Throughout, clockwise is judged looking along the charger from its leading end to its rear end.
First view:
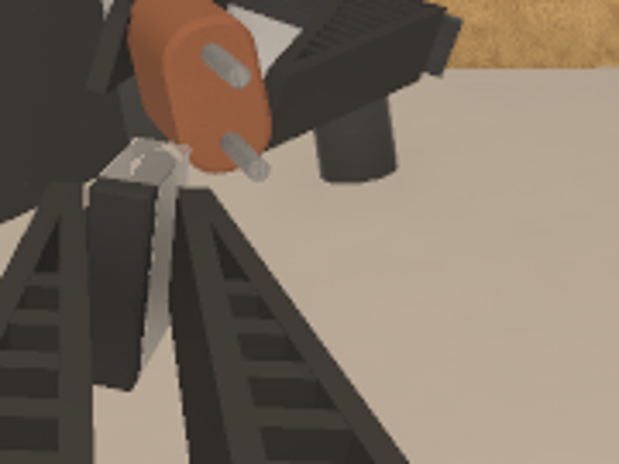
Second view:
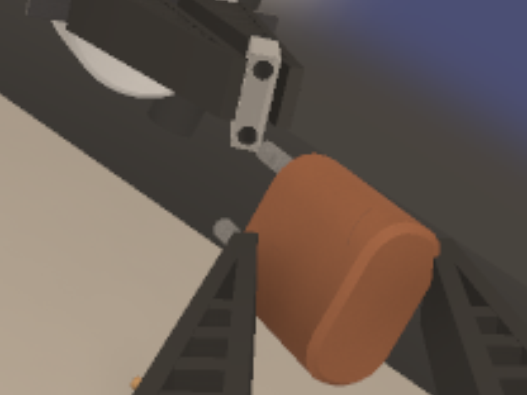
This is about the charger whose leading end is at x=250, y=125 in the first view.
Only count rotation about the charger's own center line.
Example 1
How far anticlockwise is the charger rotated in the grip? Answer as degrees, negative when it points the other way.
32
